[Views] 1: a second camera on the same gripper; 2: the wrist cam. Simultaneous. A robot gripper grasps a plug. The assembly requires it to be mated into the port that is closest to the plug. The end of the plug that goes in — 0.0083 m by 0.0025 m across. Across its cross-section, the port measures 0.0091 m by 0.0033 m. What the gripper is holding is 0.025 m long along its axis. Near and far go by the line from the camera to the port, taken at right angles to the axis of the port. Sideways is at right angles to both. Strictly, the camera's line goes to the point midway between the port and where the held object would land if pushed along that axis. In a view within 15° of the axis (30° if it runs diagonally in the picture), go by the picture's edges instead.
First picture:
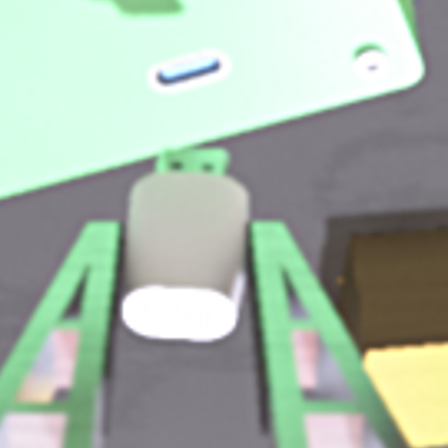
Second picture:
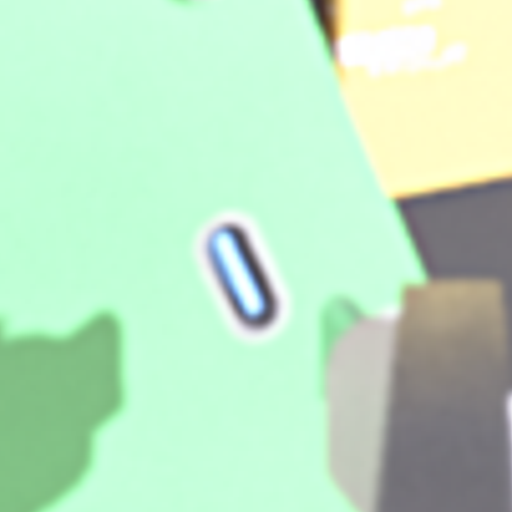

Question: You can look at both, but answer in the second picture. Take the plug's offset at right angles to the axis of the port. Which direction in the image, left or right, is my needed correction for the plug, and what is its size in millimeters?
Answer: Left, 1.0 mm
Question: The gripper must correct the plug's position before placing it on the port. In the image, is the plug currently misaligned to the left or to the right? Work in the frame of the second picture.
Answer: To the right
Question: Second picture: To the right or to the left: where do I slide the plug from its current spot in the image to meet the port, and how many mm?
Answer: To the left, 1.0 mm
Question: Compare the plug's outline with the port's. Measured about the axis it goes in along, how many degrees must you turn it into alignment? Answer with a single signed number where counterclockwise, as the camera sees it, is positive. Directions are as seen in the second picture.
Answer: +22 degrees
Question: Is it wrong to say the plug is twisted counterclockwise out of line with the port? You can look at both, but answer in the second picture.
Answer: Yes
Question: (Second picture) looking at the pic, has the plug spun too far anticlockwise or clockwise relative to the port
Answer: clockwise
